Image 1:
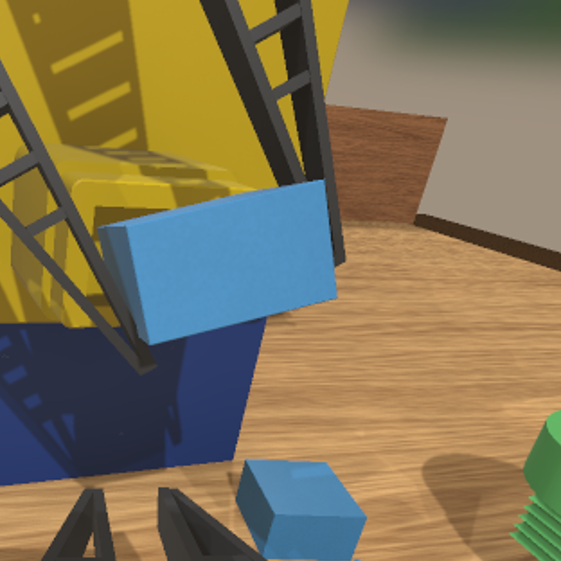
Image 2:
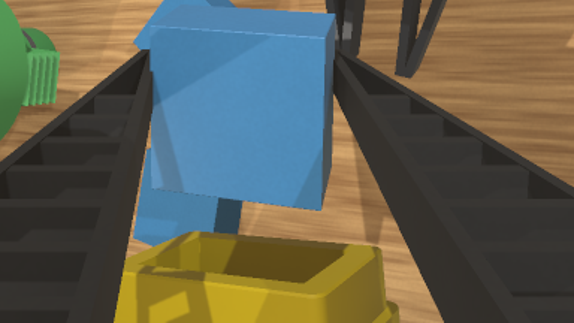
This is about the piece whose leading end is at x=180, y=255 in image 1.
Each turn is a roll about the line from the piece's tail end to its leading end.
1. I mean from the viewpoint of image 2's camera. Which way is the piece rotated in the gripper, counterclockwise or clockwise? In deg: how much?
clockwise, 15°
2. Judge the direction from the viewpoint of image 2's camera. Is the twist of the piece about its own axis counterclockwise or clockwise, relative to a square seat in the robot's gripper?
clockwise
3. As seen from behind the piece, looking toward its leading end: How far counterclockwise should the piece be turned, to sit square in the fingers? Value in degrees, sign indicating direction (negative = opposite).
15
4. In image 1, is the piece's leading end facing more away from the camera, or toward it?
away
